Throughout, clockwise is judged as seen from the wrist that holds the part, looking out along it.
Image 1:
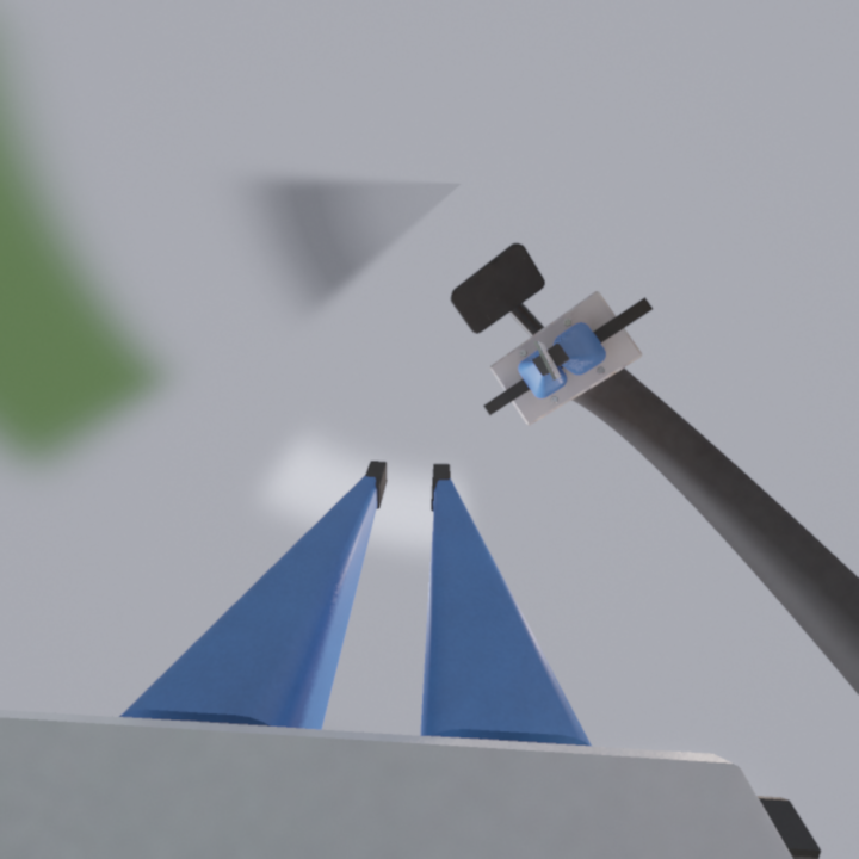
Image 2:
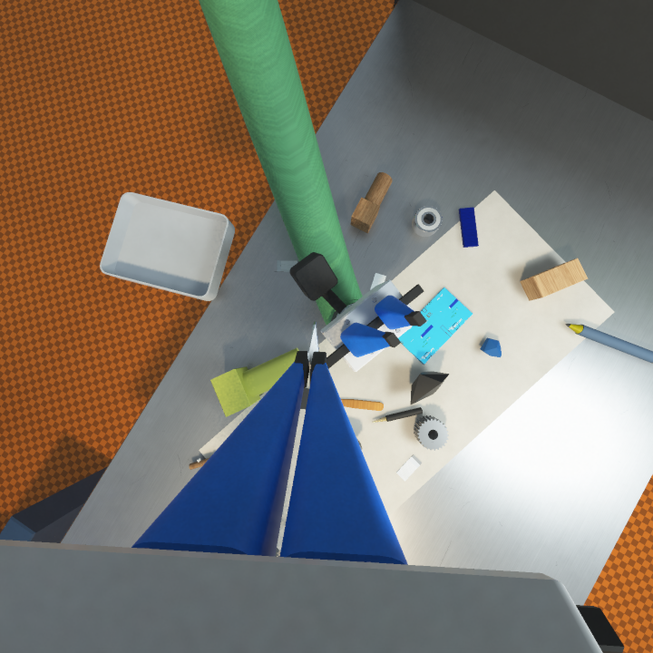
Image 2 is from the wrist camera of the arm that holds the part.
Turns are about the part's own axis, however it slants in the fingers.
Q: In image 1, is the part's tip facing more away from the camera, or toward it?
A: toward

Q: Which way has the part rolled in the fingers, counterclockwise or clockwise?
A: counterclockwise
